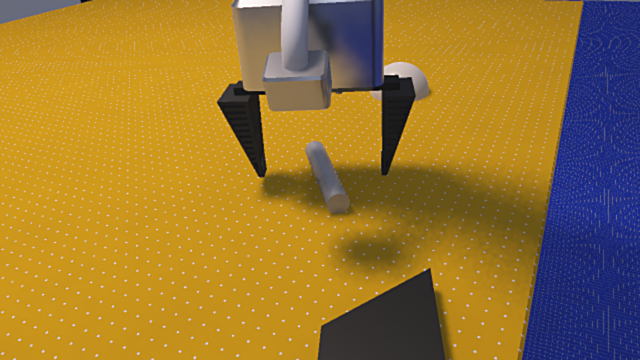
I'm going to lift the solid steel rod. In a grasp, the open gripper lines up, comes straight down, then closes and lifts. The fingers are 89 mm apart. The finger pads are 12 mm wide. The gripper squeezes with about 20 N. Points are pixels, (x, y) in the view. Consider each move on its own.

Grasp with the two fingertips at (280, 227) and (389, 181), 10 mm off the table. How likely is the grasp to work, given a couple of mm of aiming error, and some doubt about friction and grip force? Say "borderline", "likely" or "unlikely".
unlikely

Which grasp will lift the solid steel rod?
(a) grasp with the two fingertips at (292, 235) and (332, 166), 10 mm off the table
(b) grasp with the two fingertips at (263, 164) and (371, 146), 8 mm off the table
(b)

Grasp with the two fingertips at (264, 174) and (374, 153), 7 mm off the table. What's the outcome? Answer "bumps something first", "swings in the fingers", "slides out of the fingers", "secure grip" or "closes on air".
secure grip

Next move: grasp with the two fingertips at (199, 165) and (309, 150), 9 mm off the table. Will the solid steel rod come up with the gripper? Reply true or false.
false

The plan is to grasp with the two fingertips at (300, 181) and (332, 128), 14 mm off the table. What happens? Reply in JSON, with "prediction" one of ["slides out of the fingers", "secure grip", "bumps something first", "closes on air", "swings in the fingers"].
{"prediction": "slides out of the fingers"}

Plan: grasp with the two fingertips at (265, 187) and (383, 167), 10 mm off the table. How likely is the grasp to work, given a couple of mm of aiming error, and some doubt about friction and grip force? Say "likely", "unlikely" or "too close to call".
too close to call
